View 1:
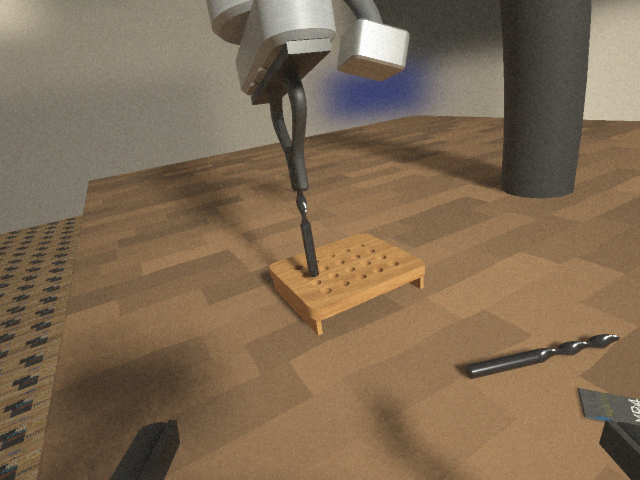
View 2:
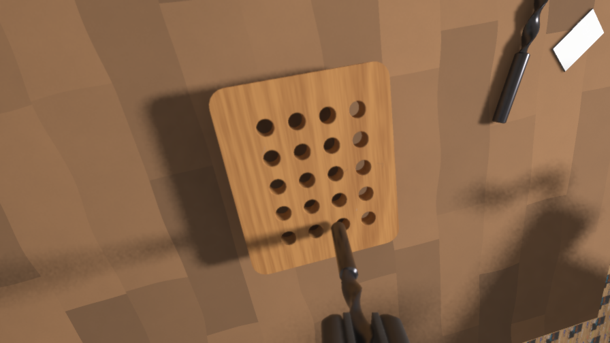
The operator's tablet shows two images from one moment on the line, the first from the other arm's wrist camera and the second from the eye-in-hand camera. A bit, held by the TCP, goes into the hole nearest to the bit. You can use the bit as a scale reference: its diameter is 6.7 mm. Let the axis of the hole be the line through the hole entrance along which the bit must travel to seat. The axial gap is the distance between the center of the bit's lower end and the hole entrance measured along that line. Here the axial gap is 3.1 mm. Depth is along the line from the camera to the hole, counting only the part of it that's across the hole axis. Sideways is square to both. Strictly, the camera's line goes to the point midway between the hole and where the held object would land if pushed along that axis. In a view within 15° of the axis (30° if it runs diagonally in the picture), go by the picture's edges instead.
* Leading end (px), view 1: (314, 275)
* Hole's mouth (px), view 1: (315, 282)
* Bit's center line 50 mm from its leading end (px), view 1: (301, 200)
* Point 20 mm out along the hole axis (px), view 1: (311, 254)
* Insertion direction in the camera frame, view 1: [0.12, 0.91, 0.40]
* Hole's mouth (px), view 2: (342, 225)
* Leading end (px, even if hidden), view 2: (337, 227)
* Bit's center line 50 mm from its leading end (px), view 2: (356, 306)
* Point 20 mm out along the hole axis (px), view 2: (357, 248)
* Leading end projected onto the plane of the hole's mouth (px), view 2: (336, 224)
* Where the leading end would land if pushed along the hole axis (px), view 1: (314, 279)
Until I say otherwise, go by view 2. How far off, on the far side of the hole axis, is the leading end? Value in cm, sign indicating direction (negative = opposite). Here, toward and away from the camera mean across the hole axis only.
-0.22
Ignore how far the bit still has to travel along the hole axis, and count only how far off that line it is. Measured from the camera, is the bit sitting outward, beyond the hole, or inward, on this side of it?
Inward
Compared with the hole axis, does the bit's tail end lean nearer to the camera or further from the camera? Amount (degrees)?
Nearer, 7 degrees
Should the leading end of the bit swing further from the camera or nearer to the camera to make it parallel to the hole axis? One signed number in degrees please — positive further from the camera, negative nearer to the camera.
-7
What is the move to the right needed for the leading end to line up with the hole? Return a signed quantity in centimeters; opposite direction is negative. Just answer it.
0.25
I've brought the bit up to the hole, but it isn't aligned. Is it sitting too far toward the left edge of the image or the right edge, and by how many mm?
The left edge, 2.5 mm
